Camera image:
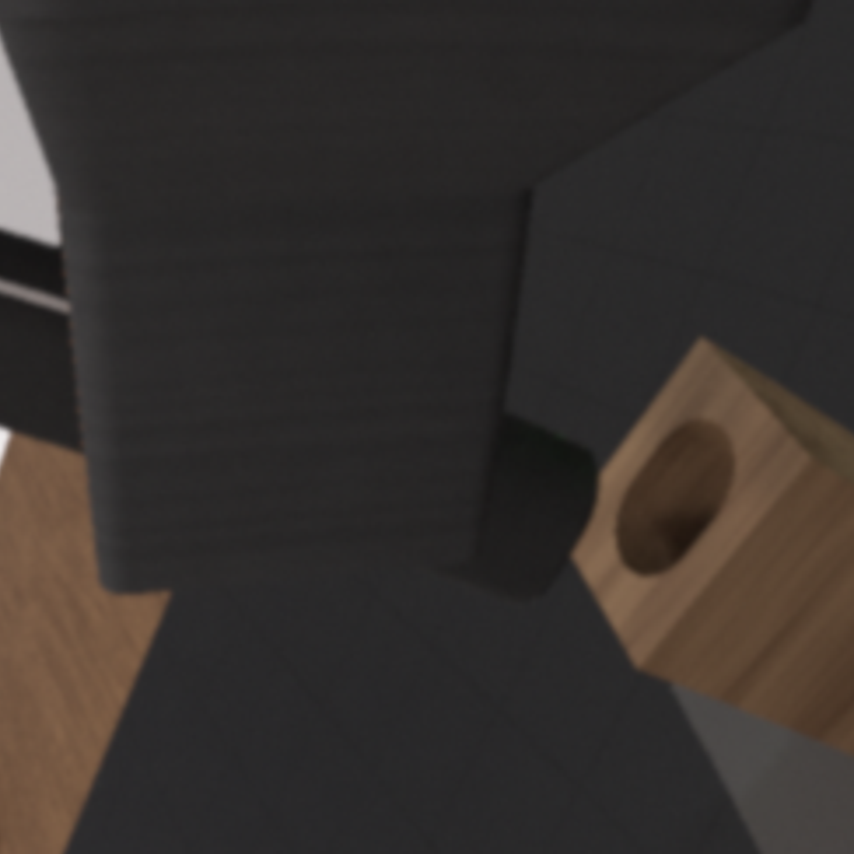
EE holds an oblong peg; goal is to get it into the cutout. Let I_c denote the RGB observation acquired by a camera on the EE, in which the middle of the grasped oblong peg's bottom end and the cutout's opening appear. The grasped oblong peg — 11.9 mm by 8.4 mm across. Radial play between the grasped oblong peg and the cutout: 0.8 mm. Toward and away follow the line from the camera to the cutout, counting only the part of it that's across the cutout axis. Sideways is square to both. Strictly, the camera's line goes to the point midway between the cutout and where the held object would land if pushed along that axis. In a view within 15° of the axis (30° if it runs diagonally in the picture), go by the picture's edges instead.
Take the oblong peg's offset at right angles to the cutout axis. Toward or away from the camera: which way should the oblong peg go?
Away from the camera
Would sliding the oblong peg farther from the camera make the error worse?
No
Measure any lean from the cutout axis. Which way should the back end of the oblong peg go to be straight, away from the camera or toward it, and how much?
Toward the camera, 11 degrees.
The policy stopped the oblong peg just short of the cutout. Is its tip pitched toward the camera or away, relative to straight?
Its tip is pitched toward the camera.
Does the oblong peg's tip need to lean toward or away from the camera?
It needs to lean away from the camera.
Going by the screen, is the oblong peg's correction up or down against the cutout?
The correction is up on the screen.
